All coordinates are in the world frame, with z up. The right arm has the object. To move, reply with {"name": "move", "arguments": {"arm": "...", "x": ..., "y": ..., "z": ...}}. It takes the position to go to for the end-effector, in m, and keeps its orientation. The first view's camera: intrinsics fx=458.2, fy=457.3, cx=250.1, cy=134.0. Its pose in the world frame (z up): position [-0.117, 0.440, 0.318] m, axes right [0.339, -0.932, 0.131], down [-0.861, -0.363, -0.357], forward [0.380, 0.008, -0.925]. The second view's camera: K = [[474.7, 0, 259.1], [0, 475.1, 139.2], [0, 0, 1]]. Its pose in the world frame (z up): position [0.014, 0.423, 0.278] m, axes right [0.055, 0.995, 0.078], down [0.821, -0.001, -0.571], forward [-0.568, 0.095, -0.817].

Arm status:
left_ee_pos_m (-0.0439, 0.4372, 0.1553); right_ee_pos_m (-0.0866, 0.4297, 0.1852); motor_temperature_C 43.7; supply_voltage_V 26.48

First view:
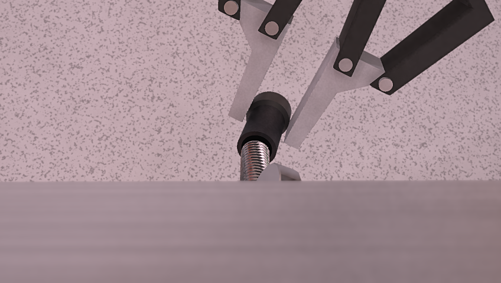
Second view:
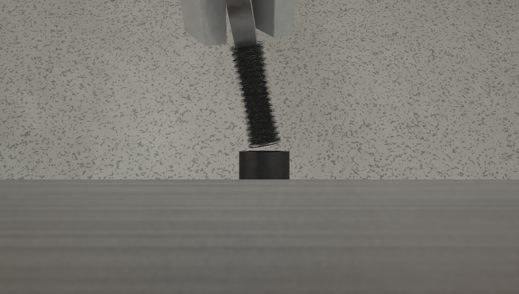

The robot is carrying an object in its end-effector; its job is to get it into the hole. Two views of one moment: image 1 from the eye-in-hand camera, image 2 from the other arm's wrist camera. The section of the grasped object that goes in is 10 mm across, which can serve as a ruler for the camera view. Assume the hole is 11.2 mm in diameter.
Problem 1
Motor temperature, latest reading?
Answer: 43.7 C

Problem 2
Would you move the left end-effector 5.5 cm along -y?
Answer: {"name": "move", "arguments": {"arm": "left", "x": -0.0439, "y": 0.3822, "z": 0.1553}}
